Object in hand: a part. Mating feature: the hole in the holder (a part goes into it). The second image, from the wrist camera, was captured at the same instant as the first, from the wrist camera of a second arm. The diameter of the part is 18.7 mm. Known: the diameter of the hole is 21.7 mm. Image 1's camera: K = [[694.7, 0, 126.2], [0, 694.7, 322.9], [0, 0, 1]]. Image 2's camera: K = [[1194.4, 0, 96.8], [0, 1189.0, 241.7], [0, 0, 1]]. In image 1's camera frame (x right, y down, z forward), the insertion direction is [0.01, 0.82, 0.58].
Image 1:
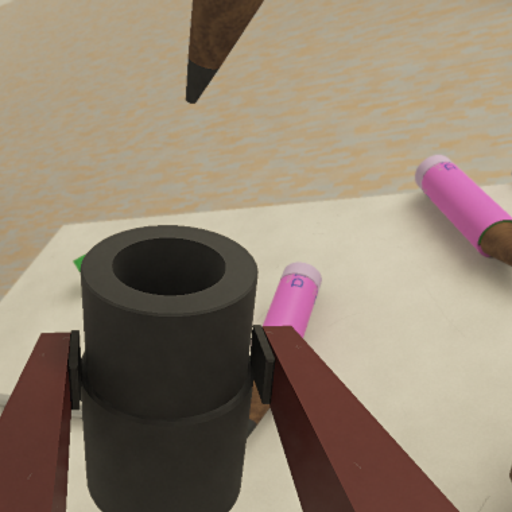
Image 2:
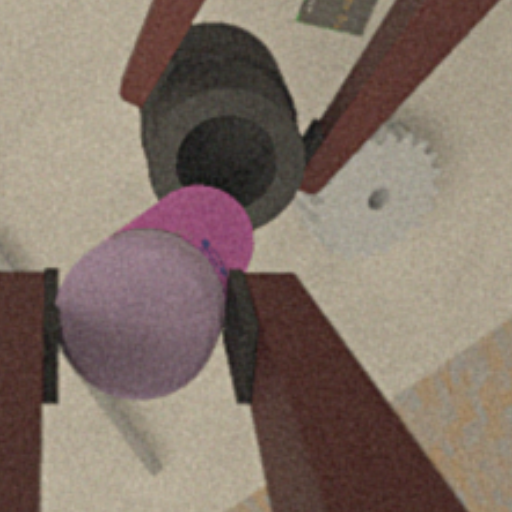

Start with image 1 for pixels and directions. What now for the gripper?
Swing the part's back end 16 degrees left and 7 degrees away from the camera, pivoting on its leading end. Move the part 3.0 mm left and 3.7 mm towards the camera. Then guide it straight in.
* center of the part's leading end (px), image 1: (190, 101)
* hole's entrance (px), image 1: (168, 264)
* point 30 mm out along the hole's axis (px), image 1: (172, 108)
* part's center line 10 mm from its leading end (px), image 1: (210, 44)
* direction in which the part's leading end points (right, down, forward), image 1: [-0.25, 0.70, 0.67]
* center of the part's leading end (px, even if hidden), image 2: (213, 221)
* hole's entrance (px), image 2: (226, 163)
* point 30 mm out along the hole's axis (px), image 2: (237, 214)
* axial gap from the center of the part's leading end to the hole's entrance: 30.0 mm
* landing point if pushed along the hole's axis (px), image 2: (205, 169)
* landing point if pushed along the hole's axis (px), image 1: (184, 255)

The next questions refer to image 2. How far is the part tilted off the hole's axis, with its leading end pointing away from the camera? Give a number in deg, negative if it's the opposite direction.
17

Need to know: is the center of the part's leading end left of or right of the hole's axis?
left

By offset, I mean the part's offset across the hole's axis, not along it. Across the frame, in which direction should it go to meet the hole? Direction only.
right
